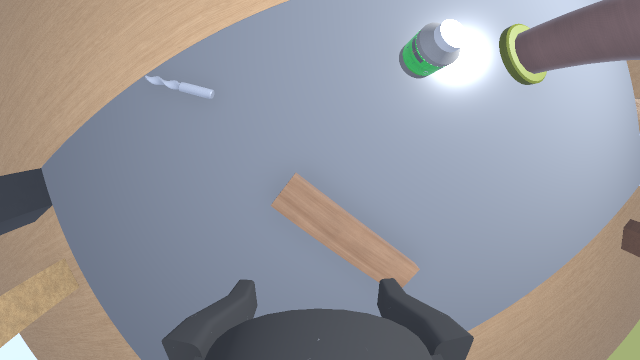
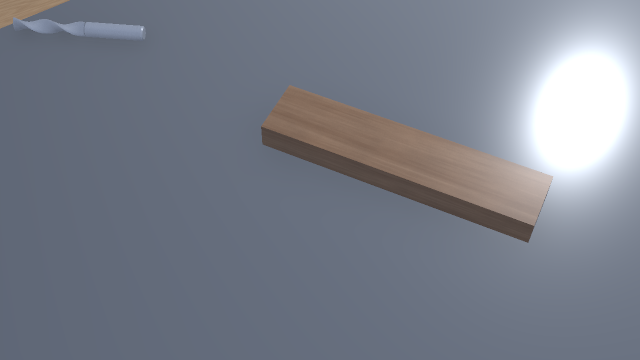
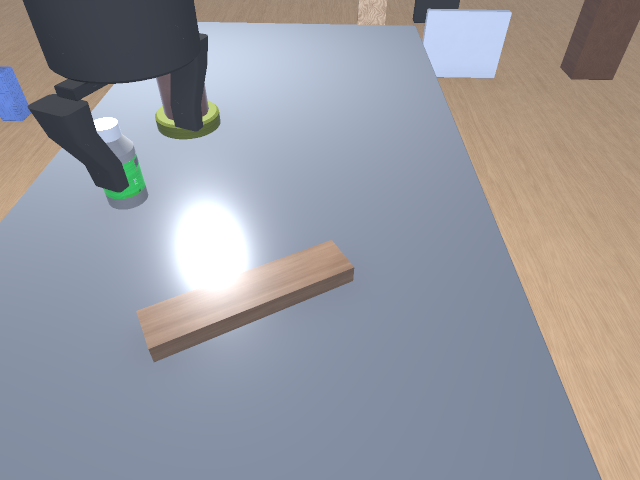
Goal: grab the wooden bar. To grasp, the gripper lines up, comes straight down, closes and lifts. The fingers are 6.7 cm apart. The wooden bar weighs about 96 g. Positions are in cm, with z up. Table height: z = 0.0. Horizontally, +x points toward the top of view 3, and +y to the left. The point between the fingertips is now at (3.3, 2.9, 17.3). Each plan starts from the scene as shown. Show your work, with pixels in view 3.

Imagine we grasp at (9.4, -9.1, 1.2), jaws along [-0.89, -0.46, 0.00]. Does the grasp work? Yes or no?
Open fingertips: (318, 243) and (351, 287)
Their height above the table: 1.2 cm
Way in: clear.
The fingers overlap it by 0.7 cm from their tips.
Width at the pads: 4.3 cm
Once gripped, the pads press on it head-on.
Weight: about 96 g
Center of mass: (251, 294), 8.5 cm horizontally from the middle of where it's gripped
The pads can hold that.
Answer: Yes

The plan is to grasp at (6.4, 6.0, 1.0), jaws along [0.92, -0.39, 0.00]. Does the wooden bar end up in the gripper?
Open fingertips: (146, 314) and (191, 264)
Their height above the table: 1.0 cm
Way in: a finger hits the wooden bar at (152, 312).
Answer: No.

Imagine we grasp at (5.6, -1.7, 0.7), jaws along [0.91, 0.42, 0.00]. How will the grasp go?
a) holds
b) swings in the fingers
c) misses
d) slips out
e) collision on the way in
Open fingertips: (242, 273) and (265, 324)
Their height above the table: 0.7 cm
Way in: clear.
The fingers overlap it by 1.2 cm from their tips.
Width at the pads: 4.4 cm
Once gripped, the pads press on it head-on.
Weight: about 96 g
Center of mass: (251, 294), 0.1 cm horizontally from the middle of where it's gripped
The pads can hold that.
Answer: a

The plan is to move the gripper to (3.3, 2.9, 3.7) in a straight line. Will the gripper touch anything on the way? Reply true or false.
Path of the gripper's tip: (154, 153) to (191, 294)
Height above the table: 17.3 cm to 3.7 cm
Nothing is in the way.
Answer: false

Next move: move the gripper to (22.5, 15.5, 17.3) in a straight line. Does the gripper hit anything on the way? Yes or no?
Path of the gripper's tip: (154, 153) to (74, 42)
Height above the table: 17.3 cm to 17.3 cm
Nothing is in the way.
Answer: No

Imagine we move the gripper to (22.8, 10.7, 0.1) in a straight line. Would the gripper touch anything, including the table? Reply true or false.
Path of the gripper's tip: (154, 153) to (165, 189)
Height above the table: 17.3 cm to 0.1 cm
After 23.2 cm, the body of the gripper hits the bottle at (117, 130).
Answer: true

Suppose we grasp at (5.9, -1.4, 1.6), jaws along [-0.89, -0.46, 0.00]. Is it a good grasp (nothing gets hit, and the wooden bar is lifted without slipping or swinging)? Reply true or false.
Open fingertips: (237, 265) and (263, 315)
Their height above the table: 1.6 cm
Way in: clear.
The fingers overlap it by 0.4 cm from their tips.
Width at the pads: 4.3 cm
Once gripped, the pads press on it head-on.
Weight: about 96 g
Center of mass: (251, 294), 0.1 cm horizontally from the middle of where it's gripped
The pads can hold that.
Answer: true

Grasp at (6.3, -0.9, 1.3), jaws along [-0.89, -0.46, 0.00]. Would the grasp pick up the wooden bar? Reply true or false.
Open fingertips: (232, 263) and (258, 313)
Their height above the table: 1.3 cm
Way in: clear.
The fingers overlap it by 0.6 cm from their tips.
Width at the pads: 4.3 cm
Once gripped, the pads press on it head-on.
Weight: about 96 g
Center of mass: (251, 294), 0.3 cm horizontally from the middle of where it's gripped
The pads can hold that.
Answer: true
